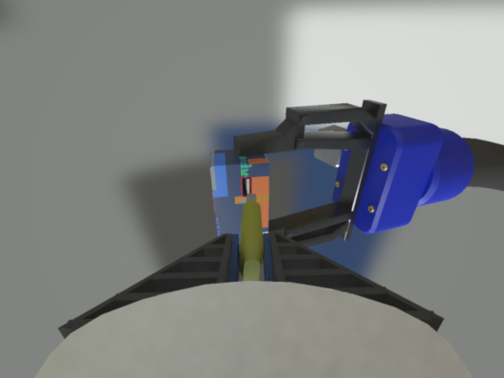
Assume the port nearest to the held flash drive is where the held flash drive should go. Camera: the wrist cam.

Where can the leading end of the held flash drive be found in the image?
(250, 203)

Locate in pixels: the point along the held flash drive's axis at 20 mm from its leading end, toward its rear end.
(250, 228)

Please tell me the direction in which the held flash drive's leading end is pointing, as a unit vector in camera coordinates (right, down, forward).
[-0.01, -0.48, 0.88]

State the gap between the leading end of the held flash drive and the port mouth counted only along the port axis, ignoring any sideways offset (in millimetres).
22 mm

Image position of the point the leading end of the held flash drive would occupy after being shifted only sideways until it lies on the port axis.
(250, 207)

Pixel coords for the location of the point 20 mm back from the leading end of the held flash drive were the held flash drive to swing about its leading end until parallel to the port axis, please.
(255, 228)

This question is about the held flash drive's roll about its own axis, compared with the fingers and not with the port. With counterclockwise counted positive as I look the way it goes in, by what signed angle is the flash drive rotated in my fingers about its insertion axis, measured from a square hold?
-6°

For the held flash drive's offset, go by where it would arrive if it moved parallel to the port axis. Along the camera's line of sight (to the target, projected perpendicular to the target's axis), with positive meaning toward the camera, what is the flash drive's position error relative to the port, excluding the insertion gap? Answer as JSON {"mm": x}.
{"mm": 3}

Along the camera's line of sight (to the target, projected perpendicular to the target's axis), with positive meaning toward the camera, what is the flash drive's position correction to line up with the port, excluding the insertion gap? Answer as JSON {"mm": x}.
{"mm": -3}

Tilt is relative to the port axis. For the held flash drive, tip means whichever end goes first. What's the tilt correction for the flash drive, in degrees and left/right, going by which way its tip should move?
6° left

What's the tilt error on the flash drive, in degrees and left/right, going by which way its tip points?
6° right

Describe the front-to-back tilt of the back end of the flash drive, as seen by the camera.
Leaning toward the camera

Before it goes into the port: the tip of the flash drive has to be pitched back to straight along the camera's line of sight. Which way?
Toward the lens

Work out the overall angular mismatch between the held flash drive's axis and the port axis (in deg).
6°
